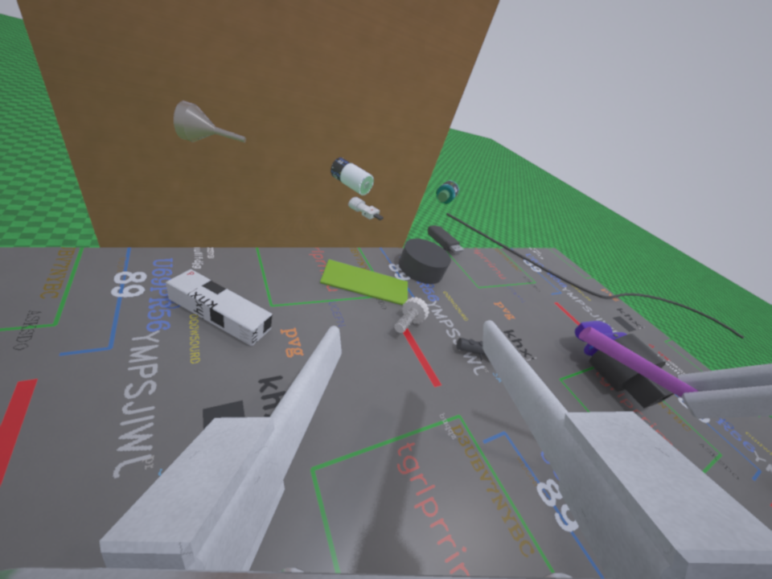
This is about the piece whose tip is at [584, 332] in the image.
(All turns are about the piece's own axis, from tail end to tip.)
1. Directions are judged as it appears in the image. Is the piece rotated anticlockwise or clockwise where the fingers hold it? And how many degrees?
19.6° anticlockwise
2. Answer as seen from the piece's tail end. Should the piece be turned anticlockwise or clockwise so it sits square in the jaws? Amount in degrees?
19.6° anticlockwise
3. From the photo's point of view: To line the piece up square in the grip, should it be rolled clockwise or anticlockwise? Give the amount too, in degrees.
19.6° clockwise
